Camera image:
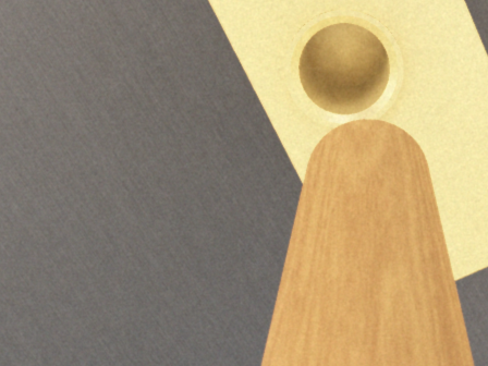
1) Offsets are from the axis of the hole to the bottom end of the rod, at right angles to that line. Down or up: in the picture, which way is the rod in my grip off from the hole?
down

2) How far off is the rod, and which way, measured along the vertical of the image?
6 mm toward the bottom

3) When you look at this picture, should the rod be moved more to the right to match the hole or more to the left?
left

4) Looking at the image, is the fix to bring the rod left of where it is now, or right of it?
The fix is to bring it left.

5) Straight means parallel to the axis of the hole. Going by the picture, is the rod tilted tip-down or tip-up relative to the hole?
tip-up

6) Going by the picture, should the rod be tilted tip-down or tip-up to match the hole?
tip-down
